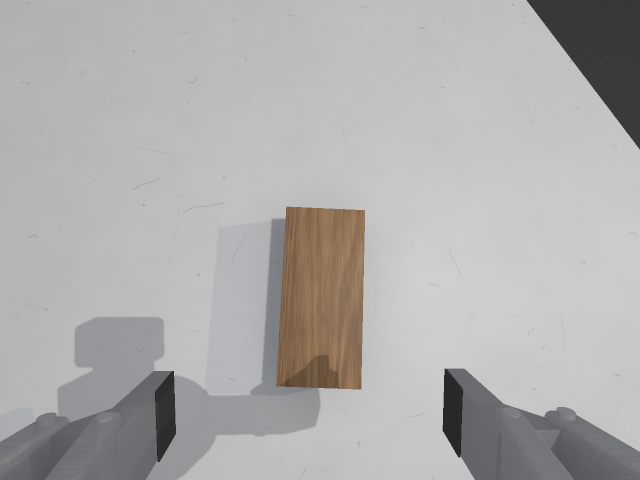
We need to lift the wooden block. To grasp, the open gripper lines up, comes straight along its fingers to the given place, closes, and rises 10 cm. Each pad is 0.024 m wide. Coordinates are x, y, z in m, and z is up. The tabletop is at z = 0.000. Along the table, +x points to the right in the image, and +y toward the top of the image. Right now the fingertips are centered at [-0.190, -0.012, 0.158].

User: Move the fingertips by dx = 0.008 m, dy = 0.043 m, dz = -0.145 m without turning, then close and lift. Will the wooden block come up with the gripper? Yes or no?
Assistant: Yes

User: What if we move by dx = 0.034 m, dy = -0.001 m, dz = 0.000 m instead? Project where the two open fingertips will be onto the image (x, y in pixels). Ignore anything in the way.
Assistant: [271, 403] and [536, 400]

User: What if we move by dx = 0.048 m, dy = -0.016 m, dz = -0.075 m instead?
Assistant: [308, 401] and [486, 399]

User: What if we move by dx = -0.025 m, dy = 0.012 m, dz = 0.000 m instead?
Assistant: [107, 367] and [373, 365]

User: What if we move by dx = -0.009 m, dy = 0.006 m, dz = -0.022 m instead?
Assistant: [172, 375] and [404, 373]
